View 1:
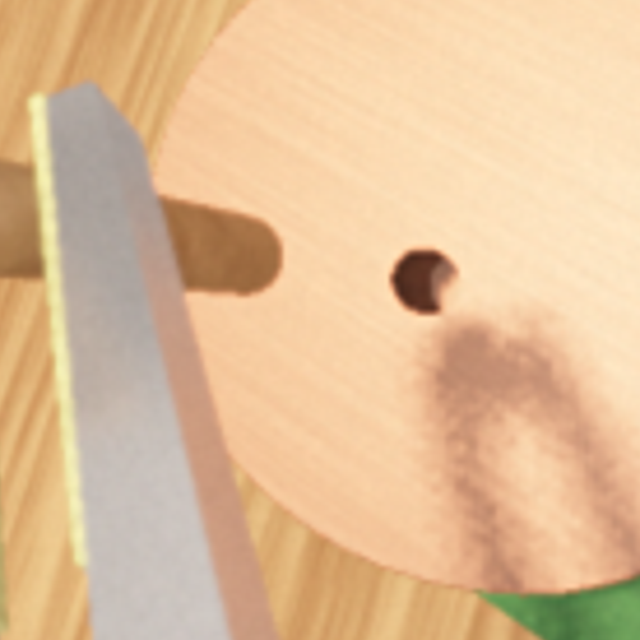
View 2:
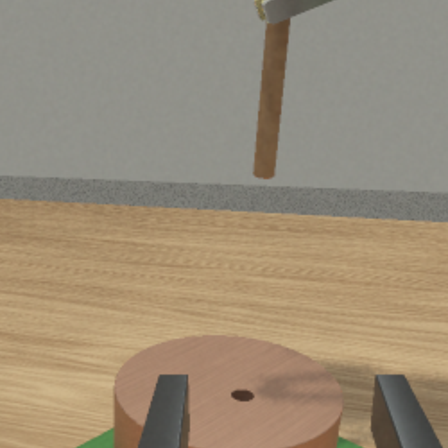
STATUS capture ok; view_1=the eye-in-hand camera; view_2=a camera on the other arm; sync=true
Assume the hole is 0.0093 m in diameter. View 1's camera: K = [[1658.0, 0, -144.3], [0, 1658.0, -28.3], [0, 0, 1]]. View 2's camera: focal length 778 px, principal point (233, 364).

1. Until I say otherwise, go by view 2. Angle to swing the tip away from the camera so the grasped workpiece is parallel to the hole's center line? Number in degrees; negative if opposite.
0.0

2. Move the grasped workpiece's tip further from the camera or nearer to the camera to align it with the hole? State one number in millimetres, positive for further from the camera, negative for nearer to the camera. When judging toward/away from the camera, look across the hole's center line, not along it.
0.0
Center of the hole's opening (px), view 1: (425, 281)
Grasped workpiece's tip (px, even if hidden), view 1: (245, 255)
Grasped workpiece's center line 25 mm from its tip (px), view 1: (156, 241)
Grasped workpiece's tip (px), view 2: (263, 176)
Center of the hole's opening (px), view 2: (242, 395)
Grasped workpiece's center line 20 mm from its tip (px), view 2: (269, 115)
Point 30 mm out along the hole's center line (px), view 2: (249, 326)
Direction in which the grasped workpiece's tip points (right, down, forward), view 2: [-0.08, 0.88, 0.47]
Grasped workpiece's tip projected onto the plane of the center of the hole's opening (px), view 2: (242, 395)
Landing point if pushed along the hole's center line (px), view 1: (424, 281)

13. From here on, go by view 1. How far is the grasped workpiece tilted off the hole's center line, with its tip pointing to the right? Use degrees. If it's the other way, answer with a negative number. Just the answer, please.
0.0
